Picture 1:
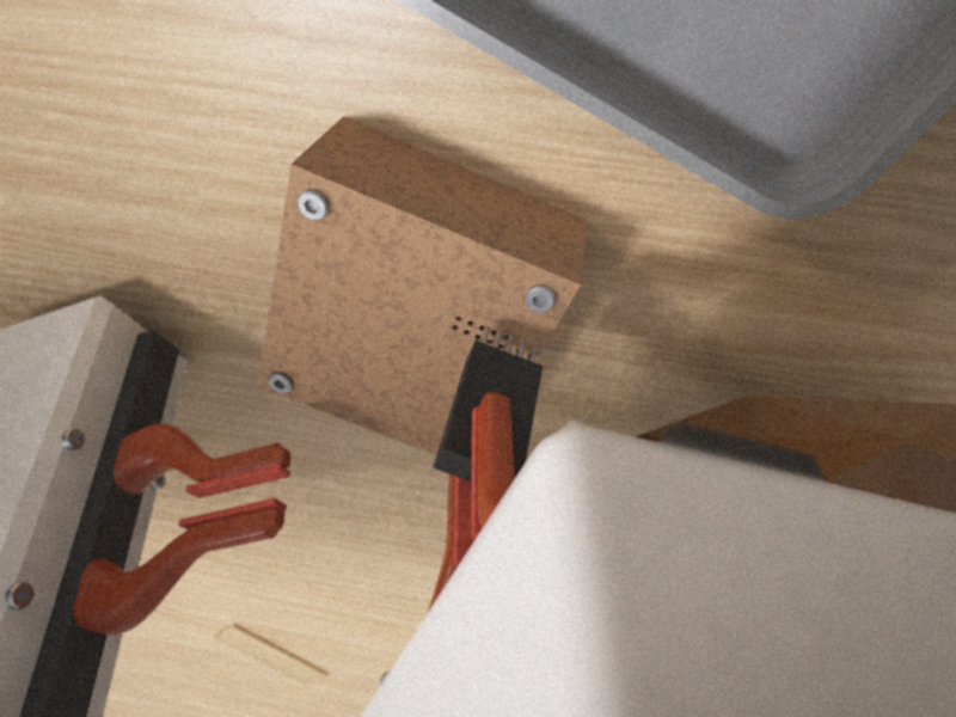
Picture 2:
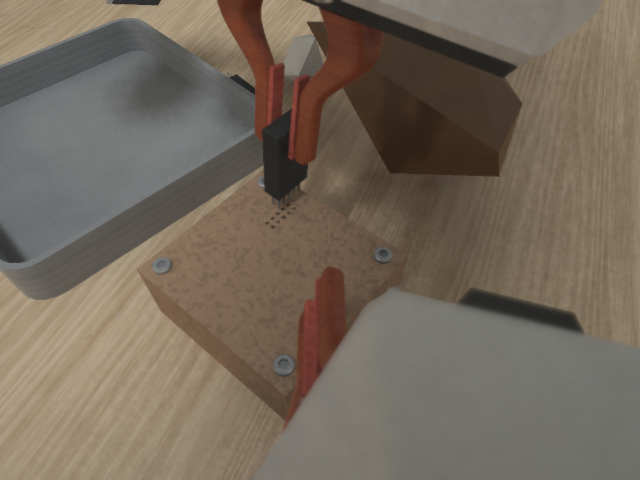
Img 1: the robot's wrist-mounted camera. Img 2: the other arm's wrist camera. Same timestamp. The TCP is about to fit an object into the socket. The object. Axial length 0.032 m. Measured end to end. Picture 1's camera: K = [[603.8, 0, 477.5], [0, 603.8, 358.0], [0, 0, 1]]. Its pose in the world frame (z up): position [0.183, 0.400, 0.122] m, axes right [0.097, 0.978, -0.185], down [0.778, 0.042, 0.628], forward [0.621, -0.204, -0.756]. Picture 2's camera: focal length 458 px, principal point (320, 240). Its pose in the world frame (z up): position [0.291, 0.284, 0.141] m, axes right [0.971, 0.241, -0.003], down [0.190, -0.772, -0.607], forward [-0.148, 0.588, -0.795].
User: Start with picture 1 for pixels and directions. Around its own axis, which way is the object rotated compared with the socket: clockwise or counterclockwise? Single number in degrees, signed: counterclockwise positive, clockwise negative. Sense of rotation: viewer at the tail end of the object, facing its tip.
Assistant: +0.3
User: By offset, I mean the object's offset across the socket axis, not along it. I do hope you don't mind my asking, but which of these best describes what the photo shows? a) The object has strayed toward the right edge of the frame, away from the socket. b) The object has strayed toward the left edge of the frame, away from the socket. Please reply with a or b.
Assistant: a
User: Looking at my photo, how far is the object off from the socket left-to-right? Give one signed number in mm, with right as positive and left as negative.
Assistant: +6.0 mm
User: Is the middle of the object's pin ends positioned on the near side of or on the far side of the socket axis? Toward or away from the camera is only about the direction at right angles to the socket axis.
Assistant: near side
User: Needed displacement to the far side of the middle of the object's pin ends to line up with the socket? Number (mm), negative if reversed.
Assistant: +1.7
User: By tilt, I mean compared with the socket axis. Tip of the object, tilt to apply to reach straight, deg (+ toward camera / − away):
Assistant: -5.0°
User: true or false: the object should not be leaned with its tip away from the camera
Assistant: false
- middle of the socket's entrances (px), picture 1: (480, 333)
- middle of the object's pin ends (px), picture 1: (509, 341)
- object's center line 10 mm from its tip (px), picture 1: (500, 377)
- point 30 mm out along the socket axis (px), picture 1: (447, 441)
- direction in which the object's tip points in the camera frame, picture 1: [0.20, -0.69, 0.70]
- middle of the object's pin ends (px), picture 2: (285, 196)
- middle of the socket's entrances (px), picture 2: (280, 215)
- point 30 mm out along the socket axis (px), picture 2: (273, 144)
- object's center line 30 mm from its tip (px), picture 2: (287, 127)
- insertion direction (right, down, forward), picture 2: [0.00, 0.61, 0.79]
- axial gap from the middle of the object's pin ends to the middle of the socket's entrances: 2.3 mm
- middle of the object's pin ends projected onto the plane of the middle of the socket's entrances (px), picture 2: (286, 201)
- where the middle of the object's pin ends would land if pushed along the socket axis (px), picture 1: (510, 334)
